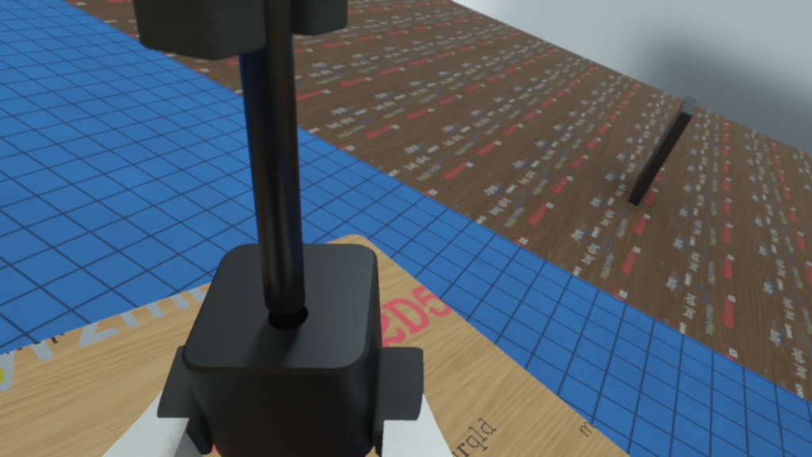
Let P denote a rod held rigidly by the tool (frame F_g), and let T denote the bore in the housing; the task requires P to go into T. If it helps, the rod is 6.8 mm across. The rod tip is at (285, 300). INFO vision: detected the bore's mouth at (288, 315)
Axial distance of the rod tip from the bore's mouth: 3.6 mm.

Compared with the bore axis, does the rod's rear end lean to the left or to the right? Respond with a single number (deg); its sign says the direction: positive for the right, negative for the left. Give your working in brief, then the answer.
Leading end at (285, 300)
30 mm back along its center line: (273, 145)
If it were straight, that would be at (254, 144)
The difference has a component of 18.3 px to the right
At about 7.41 px/mm, that's 18.3 / 7.41 = 2.5 mm
Its rear end leans asin(2.5 / 30) = 5° that way, so its leading end points to the left
Final answer: 5

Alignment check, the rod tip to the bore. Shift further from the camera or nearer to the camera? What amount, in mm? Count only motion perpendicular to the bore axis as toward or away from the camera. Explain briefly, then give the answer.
Leading end at (285, 300), bore at (288, 315)
Gap along the axis ≈ 3.6 mm
Pushed straight in, it lands at (288, 315)
Its miss has a component of 0.1 px further from the camera
Scale that way ≈ 4.06 px/mm
Offset = 0.1 / 4.06 = 0.0 mm
Final answer: 0.0 mm

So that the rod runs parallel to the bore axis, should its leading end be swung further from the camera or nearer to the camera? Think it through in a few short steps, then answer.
Leading end at (285, 300)
30 mm back along its center line: (273, 145)
If it were straight, that would be at (254, 144)
The difference has a component of 3.2 px nearer to the camera
At about 3.45 px/mm, that's 3.2 / 3.45 = 0.9 mm
Its rear end leans asin(0.9 / 30) = 2° that way, so its leading end points further from the camera
Final answer: nearer
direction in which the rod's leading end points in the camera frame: [-0.07, 0.79, 0.61]
